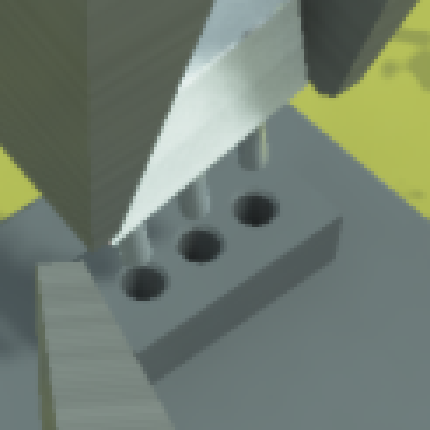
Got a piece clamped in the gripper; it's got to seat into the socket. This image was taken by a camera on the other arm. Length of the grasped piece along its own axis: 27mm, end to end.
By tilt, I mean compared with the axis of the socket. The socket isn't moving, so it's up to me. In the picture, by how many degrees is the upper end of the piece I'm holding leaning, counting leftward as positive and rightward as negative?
9.0°
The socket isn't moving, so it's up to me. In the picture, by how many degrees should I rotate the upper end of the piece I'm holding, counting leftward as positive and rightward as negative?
-9.0°
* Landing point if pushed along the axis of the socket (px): [189, 274]
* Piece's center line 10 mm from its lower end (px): [183, 151]
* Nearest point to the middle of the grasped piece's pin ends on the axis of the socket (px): [205, 174]
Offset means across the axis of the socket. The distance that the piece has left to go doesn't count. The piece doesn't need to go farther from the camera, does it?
Yes, it does.
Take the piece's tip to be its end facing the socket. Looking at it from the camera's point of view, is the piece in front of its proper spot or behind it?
front
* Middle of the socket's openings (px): [199, 243]
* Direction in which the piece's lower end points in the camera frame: [0.16, 0.41, 0.90]
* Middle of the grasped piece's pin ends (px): [194, 206]
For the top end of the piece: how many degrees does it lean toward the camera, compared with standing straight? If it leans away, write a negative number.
+8.8°
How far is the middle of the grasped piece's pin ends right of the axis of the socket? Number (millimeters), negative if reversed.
-0.8
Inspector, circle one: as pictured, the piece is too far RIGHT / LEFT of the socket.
Left
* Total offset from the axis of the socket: 4.5 mm
